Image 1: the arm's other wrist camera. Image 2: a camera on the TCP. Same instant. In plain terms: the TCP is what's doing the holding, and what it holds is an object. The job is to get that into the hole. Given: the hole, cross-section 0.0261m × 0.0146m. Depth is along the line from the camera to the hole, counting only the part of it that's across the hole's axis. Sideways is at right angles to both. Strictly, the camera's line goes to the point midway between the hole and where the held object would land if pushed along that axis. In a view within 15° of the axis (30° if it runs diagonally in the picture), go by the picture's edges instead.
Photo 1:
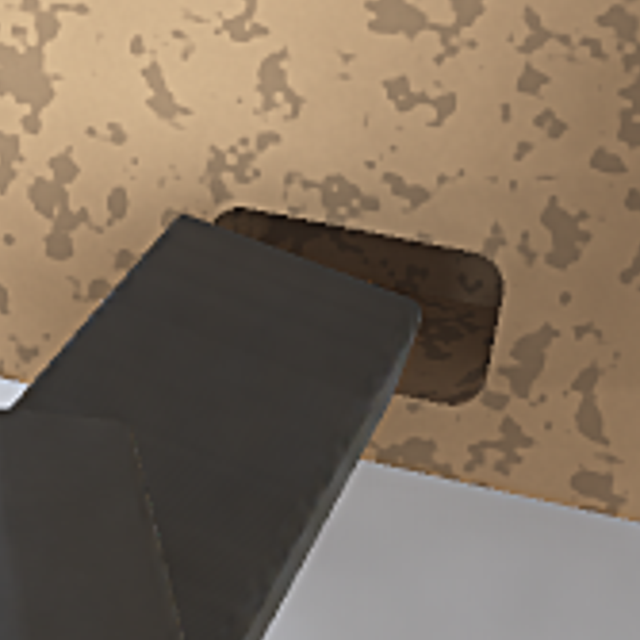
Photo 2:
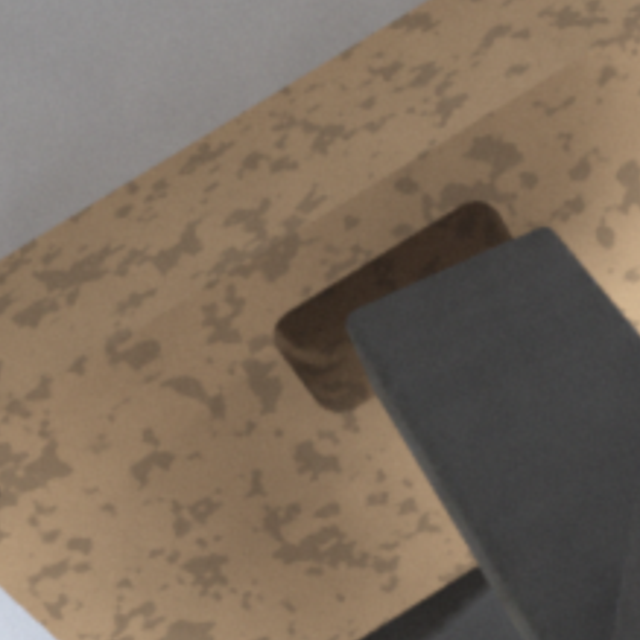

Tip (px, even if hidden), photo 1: (281, 312)
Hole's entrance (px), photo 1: (346, 306)
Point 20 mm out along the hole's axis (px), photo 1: (290, 400)
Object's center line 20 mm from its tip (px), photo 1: (214, 409)
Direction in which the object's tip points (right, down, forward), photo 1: [0.38, -0.47, 0.80]
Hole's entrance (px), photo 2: (407, 309)
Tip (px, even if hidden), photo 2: (463, 311)
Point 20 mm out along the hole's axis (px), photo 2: (474, 417)
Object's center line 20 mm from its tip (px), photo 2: (538, 416)
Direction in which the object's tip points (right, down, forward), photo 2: [-0.44, -0.60, 0.67]
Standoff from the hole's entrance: 4.7 mm
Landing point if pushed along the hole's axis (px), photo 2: (447, 287)
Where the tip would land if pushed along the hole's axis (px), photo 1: (294, 292)

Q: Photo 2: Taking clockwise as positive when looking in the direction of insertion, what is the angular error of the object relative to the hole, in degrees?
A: 10°

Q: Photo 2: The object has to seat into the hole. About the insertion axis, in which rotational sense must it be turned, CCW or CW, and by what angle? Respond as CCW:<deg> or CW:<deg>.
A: CCW:10

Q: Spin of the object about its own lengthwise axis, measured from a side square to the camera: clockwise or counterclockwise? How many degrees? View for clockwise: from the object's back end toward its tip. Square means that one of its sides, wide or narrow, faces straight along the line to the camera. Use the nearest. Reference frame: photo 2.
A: Clockwise, 13°

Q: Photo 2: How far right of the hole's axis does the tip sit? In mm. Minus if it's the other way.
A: 4.7

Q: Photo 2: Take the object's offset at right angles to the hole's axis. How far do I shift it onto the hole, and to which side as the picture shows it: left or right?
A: 4.7 mm to the left

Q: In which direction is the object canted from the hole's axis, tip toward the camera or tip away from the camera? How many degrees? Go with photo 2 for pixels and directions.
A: Away, 1°

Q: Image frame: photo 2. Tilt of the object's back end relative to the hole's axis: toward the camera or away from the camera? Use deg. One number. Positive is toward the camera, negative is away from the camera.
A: 1
